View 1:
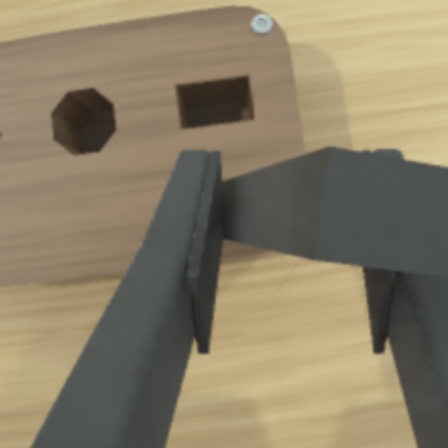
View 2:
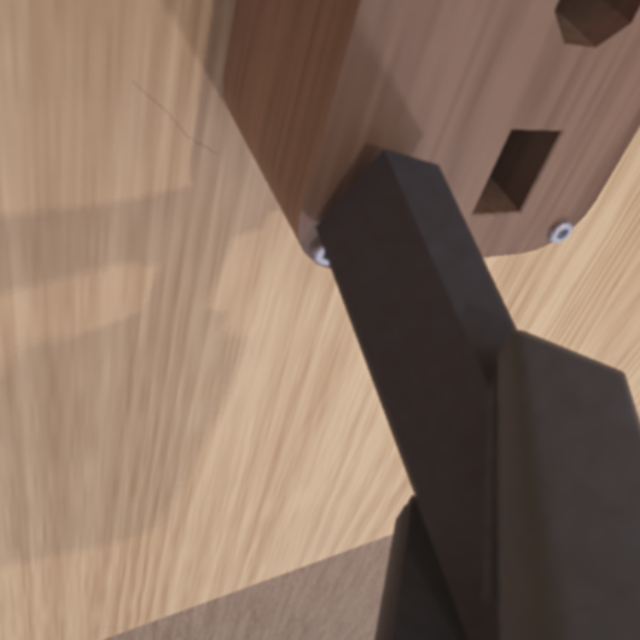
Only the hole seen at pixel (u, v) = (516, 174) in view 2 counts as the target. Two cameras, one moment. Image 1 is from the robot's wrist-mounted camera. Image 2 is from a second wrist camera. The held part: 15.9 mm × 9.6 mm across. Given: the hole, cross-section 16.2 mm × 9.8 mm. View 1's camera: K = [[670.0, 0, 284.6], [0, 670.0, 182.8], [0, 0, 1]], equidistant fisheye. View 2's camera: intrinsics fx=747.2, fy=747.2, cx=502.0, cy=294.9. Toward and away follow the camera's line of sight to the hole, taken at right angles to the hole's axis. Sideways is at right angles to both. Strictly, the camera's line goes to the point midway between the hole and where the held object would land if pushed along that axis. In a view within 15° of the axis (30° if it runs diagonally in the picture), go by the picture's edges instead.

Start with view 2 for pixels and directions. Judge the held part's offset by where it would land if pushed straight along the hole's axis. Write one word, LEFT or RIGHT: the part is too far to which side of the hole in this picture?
LEFT
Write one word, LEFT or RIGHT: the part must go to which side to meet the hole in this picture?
RIGHT
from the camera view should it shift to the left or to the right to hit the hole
to the right
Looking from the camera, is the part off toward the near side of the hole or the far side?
Near side
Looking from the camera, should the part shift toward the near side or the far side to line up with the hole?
Far side
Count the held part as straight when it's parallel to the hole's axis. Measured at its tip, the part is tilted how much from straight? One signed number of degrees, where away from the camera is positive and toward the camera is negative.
-5°
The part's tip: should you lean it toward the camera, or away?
away
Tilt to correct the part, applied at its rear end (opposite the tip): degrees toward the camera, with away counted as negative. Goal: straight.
5°
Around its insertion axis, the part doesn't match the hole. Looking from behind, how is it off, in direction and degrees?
Clockwise by 16°
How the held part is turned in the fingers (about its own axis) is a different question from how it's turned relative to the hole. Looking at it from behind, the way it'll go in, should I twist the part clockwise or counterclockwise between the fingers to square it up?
counterclockwise
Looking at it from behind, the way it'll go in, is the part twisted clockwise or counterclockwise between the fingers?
clockwise
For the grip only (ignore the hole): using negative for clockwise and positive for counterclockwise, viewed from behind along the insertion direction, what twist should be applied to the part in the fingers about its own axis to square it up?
8°
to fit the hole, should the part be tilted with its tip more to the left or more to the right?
left
